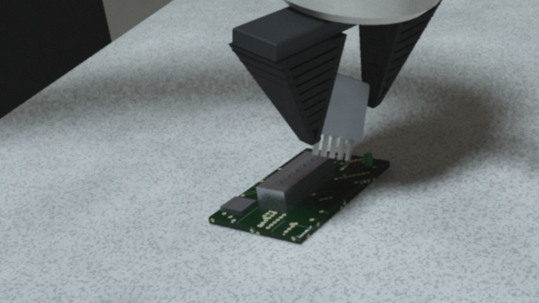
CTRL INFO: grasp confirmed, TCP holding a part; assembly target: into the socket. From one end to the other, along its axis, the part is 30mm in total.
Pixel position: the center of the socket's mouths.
(295, 170)
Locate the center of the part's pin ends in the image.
(331, 158)
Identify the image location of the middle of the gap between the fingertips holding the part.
(342, 121)
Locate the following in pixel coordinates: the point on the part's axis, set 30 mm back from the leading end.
(343, 77)
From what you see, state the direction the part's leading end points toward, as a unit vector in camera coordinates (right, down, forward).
[-0.15, 0.99, -0.05]
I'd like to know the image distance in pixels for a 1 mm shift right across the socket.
2.7
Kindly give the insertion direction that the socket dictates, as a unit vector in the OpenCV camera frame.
[0.09, 0.92, 0.39]
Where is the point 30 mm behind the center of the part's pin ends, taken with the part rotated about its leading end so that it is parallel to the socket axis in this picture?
(322, 80)
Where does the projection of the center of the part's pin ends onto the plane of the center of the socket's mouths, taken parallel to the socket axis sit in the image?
(333, 171)
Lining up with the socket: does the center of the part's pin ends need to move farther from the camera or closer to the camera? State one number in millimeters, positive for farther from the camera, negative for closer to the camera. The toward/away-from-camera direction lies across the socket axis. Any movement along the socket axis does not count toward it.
5
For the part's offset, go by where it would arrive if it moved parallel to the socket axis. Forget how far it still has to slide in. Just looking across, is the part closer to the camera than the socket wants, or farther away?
closer
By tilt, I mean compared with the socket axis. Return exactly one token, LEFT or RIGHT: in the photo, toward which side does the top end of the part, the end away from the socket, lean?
RIGHT
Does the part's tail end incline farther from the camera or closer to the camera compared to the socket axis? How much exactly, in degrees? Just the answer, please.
Farther, 25°
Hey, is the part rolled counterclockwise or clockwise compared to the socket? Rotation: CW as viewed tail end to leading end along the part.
Clockwise
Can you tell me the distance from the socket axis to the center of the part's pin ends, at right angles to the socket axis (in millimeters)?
15 mm
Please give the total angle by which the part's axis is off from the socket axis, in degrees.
29°
